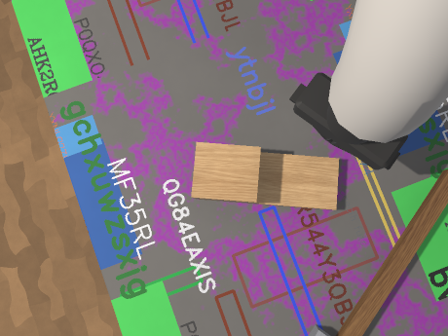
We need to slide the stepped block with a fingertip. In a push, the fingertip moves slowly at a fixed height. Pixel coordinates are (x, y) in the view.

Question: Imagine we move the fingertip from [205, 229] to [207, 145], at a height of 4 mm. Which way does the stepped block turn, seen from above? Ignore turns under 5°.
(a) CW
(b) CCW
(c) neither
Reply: a
